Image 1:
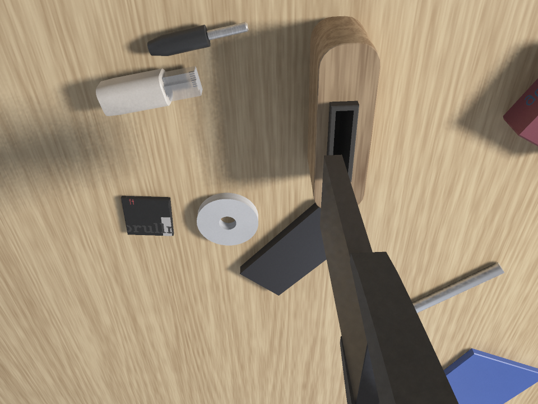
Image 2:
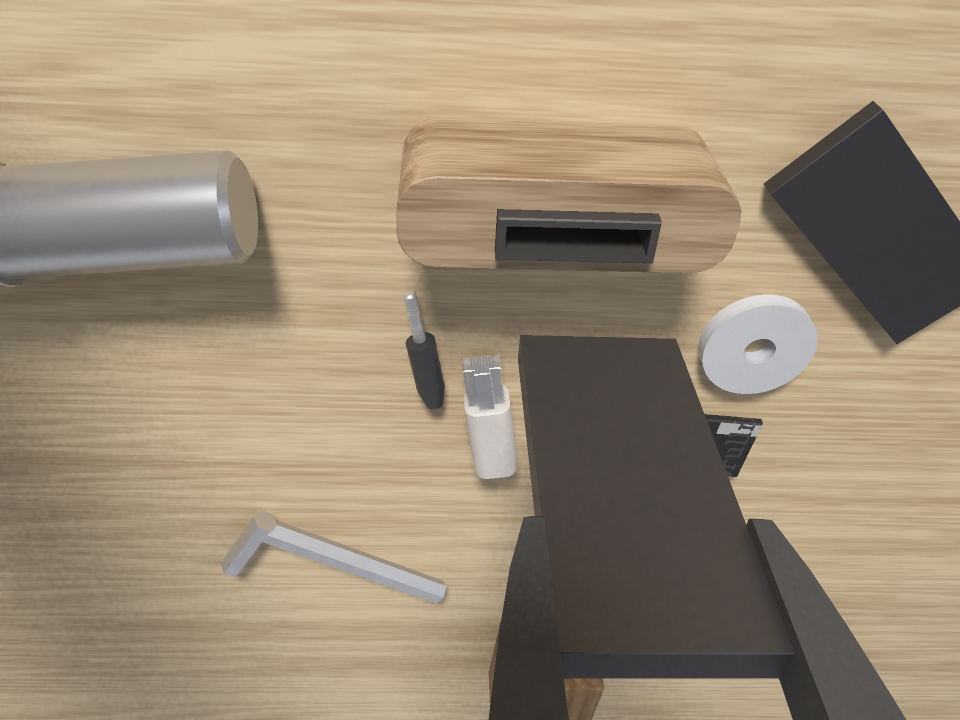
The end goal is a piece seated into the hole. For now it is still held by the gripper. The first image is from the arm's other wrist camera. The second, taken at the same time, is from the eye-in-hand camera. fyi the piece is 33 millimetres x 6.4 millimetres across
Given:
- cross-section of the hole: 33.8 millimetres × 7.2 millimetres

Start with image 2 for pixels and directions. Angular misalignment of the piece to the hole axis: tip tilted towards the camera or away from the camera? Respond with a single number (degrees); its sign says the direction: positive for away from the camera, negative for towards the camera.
1
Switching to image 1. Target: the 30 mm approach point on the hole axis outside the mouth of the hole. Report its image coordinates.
[353, 189]
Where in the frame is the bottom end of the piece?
[330, 192]
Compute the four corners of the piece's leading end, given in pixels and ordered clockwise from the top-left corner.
[323, 155], [341, 154], [335, 224], [319, 225]
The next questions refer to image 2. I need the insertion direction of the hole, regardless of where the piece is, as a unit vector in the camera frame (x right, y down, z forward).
[-0.03, -0.63, 0.78]
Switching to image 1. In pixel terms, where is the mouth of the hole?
[342, 146]
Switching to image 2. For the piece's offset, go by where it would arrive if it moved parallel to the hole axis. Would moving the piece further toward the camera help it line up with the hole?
Yes
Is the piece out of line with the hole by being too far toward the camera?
No
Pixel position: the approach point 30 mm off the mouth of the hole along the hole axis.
[595, 317]
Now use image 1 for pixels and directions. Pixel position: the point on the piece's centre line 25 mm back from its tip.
[341, 237]
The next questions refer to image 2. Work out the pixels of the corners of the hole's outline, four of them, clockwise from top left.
[506, 226], [651, 230], [646, 256], [504, 253]
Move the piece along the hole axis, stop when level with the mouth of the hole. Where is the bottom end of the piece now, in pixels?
[579, 273]
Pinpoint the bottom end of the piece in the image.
[596, 348]
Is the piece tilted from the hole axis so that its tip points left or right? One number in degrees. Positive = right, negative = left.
0
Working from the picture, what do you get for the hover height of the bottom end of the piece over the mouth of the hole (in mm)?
29 mm
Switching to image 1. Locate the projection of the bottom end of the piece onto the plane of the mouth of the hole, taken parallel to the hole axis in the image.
[321, 150]
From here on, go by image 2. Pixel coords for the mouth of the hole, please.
[577, 241]
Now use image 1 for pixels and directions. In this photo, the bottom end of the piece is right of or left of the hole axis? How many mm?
left, 9 mm
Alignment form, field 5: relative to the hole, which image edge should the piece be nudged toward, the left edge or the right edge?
Right edge
